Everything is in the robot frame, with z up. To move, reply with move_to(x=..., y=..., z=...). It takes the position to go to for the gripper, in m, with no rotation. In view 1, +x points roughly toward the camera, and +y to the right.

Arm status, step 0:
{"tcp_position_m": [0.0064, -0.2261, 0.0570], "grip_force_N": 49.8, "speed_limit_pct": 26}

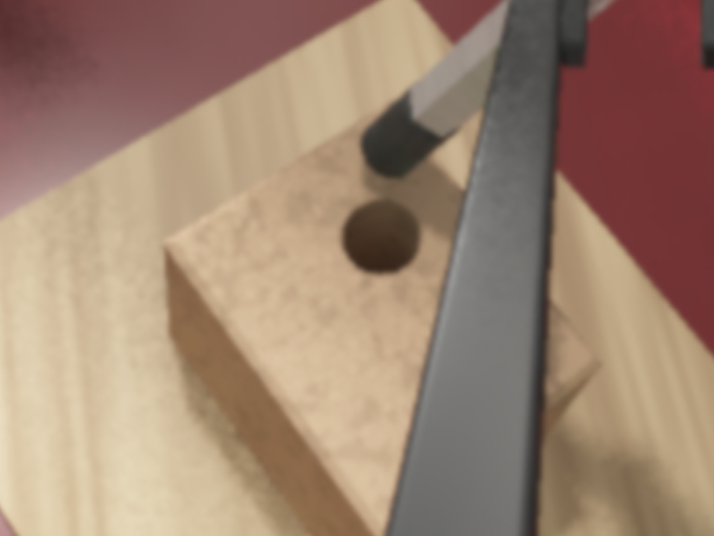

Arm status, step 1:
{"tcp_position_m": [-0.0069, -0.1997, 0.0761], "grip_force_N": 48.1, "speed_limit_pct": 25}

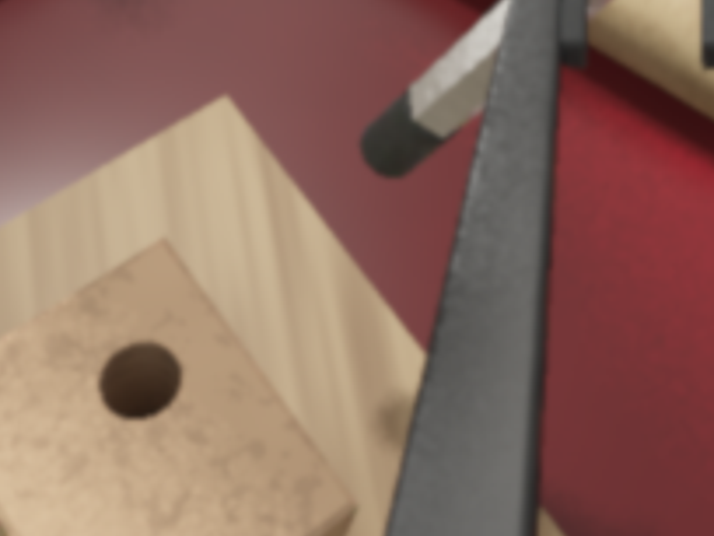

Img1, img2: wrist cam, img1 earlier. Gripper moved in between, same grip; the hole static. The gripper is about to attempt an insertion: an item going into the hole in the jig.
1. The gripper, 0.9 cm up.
move_to(x=-0.0069, y=-0.1997, z=0.0851)
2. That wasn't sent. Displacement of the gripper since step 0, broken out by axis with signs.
[-0.0133, 0.0264, 0.0191]
